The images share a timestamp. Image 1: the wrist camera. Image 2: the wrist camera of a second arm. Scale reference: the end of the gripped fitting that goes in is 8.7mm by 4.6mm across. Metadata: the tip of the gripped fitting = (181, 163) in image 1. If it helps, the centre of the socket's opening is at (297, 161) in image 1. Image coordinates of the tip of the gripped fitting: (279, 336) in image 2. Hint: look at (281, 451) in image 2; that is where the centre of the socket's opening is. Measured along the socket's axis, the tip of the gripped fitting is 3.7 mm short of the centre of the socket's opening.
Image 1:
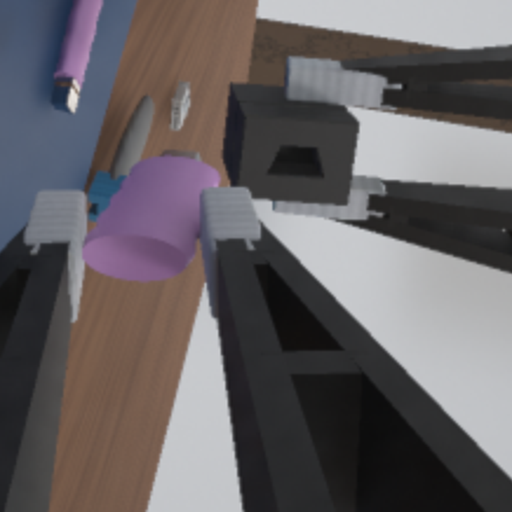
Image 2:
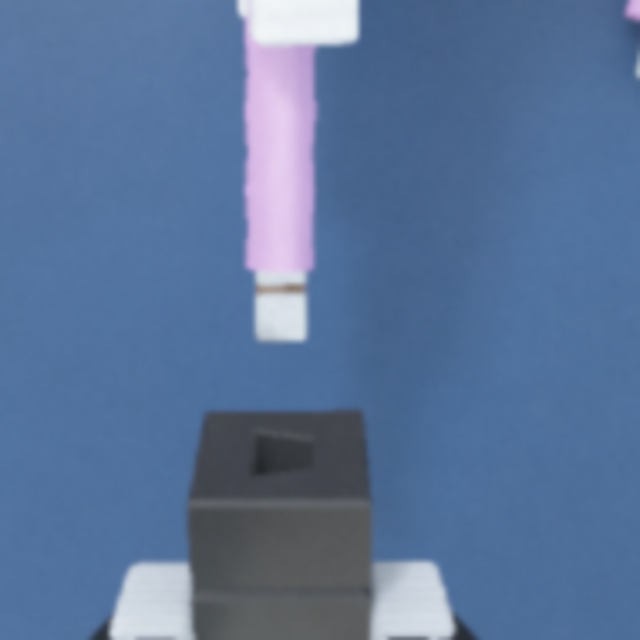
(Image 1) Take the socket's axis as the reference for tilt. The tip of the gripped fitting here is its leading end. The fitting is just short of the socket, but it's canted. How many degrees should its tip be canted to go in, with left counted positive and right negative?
+10.1°

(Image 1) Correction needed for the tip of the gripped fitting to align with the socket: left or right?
Right

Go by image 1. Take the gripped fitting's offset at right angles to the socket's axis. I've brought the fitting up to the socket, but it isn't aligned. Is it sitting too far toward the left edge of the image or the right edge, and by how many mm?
The left edge, 18 mm

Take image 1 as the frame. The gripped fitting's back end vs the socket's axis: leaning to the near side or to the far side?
Near side

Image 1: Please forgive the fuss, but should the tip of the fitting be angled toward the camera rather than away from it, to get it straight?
Yes

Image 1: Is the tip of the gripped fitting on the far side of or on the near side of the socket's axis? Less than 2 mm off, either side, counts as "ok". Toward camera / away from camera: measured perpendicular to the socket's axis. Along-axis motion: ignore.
Near side

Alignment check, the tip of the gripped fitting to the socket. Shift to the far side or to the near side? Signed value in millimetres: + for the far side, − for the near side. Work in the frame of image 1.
8

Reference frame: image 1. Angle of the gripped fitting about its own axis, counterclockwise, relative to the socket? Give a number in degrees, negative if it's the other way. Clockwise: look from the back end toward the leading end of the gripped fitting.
3.9
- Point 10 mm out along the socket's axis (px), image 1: (308, 181)
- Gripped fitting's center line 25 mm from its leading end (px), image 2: (280, 73)
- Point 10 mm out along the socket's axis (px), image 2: (279, 342)
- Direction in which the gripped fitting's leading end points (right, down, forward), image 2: [0.00, 0.97, 0.24]
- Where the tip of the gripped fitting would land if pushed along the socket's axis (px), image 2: (280, 370)
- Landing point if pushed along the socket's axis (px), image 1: (179, 156)

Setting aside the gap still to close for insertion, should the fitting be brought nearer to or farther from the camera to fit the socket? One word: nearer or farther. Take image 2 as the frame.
nearer

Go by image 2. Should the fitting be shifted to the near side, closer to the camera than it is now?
Yes
